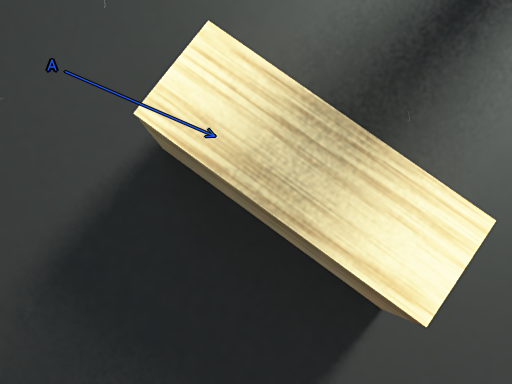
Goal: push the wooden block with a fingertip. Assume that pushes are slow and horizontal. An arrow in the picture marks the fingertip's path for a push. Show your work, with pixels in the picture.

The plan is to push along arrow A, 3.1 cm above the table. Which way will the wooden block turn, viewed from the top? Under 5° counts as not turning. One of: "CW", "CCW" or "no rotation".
Center of mass: (303, 178)
Path: (65, 71) to (214, 136)
Looking along the push, its line passes 0.1 cm left of the center of mass.
That leaves almost no lever to turn it.
Answer: no rotation
